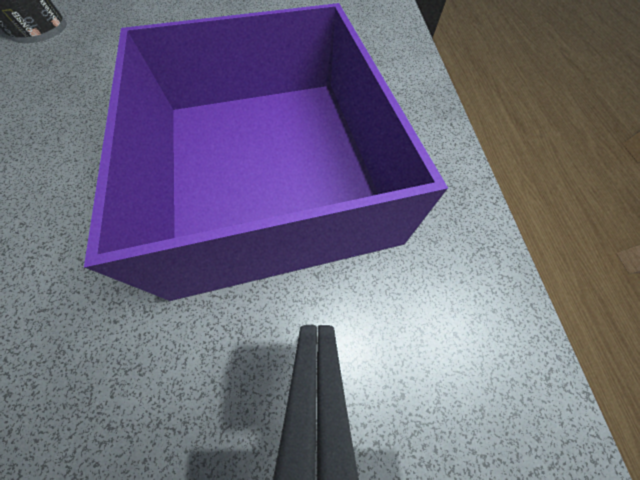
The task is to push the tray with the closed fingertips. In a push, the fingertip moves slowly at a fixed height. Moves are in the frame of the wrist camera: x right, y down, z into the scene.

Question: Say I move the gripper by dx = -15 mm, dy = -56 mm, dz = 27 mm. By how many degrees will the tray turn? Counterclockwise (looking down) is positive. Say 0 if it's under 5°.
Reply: 0
